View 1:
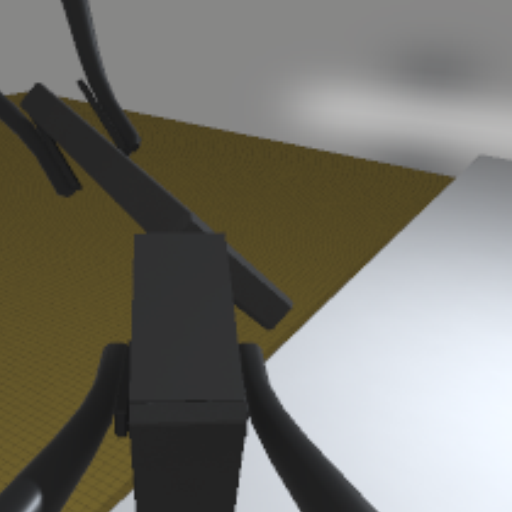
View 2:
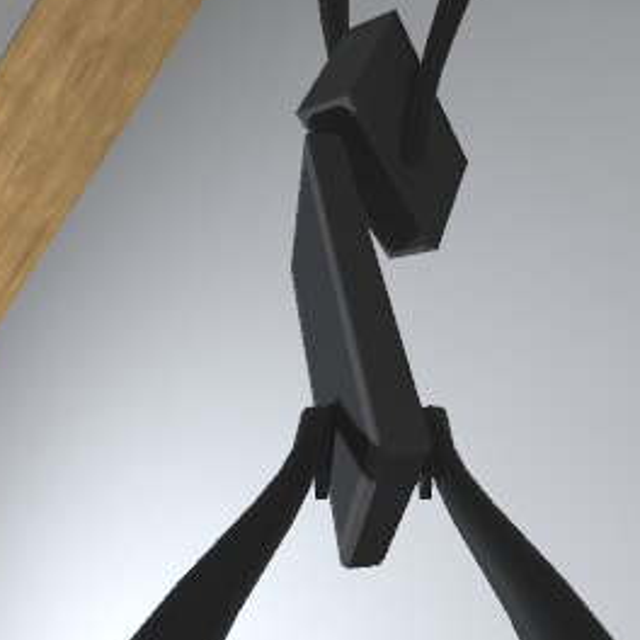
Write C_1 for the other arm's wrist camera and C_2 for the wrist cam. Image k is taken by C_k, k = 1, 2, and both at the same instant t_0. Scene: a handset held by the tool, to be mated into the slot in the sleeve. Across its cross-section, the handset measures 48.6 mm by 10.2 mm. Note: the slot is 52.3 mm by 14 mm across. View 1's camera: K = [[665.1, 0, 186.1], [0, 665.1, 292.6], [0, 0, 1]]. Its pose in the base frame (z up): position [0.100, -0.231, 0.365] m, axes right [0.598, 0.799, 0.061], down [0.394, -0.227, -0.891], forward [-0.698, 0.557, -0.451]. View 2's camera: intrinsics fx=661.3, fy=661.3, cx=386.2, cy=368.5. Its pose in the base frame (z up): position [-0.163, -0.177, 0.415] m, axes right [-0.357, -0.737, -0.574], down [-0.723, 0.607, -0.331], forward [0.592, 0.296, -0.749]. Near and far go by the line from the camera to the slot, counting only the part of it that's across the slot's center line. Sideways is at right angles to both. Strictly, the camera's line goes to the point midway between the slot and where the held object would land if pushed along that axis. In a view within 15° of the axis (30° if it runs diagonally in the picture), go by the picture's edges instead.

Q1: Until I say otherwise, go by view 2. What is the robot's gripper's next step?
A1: Tilt the handset's back end 24 deg left and 16 deg to the far side, pivoting on its tip. Twist it 40 deg counterclockwise, as seen from its back end. Shift the handset 13 mm right and 8 mm to the near side. Then slide it straight in.

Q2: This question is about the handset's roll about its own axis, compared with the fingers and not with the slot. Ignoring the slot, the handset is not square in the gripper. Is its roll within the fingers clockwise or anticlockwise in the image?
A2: Clockwise

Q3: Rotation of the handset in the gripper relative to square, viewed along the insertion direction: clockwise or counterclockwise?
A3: Clockwise
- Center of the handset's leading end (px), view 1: (236, 280)
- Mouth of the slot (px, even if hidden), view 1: (178, 326)
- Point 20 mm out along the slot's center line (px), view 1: (176, 267)
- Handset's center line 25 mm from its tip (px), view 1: (186, 233)
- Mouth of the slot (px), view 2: (371, 187)
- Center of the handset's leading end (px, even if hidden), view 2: (313, 206)
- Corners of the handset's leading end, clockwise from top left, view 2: (309, 134), (336, 136), (317, 265), (294, 265)
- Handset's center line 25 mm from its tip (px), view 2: (326, 261)
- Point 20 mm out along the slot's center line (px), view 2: (350, 232)
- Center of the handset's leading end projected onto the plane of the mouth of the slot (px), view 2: (324, 184)
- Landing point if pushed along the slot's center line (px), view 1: (240, 310)
